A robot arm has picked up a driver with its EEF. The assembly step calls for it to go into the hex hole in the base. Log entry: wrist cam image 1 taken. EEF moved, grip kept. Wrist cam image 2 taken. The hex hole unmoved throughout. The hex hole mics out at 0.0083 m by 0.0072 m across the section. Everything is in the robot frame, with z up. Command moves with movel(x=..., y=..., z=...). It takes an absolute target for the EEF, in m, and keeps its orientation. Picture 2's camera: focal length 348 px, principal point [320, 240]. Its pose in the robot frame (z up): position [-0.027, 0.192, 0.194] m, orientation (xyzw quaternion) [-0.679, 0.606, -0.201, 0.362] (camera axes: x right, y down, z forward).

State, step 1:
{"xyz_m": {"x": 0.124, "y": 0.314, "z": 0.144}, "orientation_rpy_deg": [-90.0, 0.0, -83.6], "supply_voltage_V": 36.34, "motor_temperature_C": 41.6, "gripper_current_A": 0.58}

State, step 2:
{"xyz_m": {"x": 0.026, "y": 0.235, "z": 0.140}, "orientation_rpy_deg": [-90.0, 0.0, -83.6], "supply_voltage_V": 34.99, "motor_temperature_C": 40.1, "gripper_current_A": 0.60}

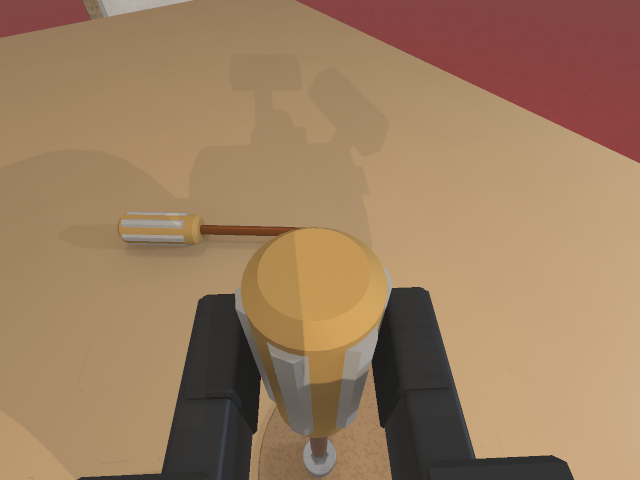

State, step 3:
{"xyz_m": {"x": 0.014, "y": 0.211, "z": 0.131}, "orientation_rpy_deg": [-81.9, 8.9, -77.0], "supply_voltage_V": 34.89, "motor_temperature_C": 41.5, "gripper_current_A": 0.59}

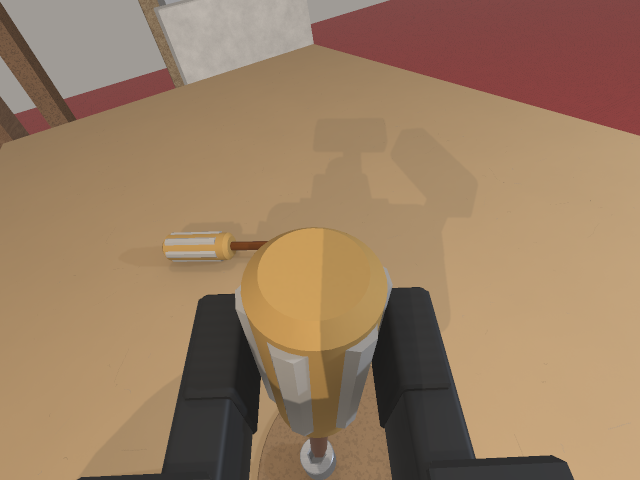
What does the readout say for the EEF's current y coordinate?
0.211 m
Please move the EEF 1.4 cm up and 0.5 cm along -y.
movel(x=0.014, y=0.206, z=0.145)
